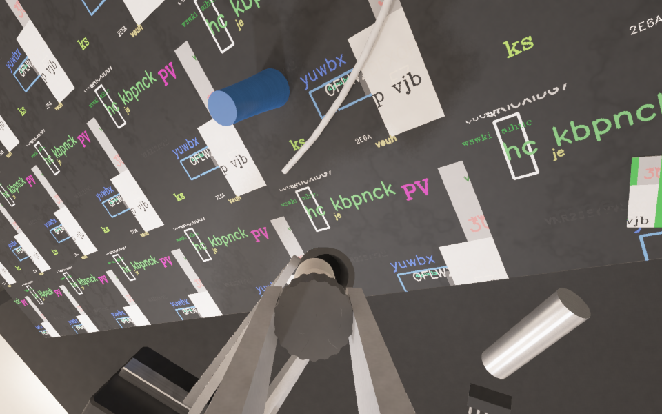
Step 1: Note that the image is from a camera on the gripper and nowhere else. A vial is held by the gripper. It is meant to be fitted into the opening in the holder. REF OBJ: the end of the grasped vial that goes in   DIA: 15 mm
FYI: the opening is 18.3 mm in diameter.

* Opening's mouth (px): (326, 276)
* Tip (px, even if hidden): (314, 277)
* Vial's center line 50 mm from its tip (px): (313, 310)
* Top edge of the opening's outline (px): (326, 253)
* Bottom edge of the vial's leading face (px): (314, 294)
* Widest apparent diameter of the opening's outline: 45 px
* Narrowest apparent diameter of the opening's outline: 44 px
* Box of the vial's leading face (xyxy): [296, 259, 332, 294]
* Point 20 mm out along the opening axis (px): (332, 280)
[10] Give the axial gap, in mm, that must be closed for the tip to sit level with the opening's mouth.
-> Hard to tell from nearly end-on: roughly 0 to 15 mm. A side view would settle it.
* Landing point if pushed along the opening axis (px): (312, 275)
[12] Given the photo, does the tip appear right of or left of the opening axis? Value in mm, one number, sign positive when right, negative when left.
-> -5.7
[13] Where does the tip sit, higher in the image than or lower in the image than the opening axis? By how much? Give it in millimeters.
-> Higher, 0.5 mm
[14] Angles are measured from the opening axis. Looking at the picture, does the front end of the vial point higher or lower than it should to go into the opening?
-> higher
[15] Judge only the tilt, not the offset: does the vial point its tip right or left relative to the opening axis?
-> Right
